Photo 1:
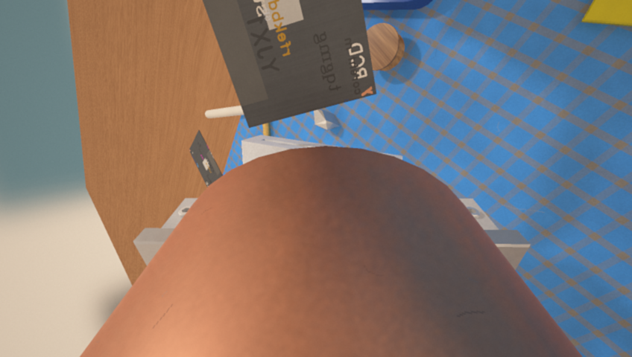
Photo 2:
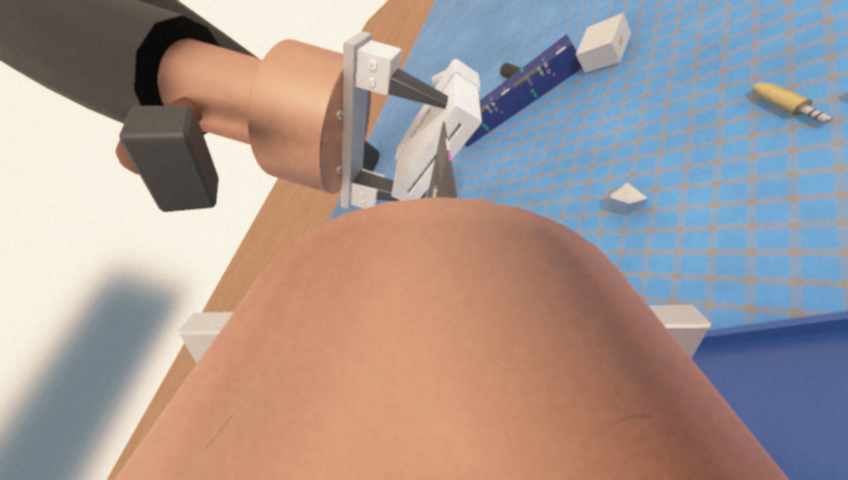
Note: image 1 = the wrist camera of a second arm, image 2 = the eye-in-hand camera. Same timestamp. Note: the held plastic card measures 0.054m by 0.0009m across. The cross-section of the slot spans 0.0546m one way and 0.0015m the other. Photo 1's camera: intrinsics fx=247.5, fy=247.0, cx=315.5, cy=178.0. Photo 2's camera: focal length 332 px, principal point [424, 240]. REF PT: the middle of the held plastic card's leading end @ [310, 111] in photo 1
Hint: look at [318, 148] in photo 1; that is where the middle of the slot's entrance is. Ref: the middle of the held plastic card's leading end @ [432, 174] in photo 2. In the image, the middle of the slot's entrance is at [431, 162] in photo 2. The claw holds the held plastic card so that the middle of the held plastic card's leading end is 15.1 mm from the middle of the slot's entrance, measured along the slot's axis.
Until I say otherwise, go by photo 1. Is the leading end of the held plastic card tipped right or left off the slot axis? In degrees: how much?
18° right
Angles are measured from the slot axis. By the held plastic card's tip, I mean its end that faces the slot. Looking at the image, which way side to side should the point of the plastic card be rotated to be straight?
Left
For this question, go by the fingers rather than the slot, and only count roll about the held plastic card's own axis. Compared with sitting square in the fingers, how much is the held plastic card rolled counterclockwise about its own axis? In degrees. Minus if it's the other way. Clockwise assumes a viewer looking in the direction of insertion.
-13
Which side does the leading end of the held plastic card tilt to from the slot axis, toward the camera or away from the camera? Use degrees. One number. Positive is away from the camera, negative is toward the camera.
1
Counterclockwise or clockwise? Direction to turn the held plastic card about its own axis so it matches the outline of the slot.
clockwise
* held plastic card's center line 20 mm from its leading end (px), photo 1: [297, 59]
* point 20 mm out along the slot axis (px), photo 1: [320, 99]
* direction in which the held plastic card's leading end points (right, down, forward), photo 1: [0.25, 0.90, 0.36]
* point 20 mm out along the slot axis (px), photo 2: [430, 186]
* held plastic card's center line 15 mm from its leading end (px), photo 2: [432, 185]
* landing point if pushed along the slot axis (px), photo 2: [433, 157]
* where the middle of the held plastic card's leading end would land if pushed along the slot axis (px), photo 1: [309, 147]
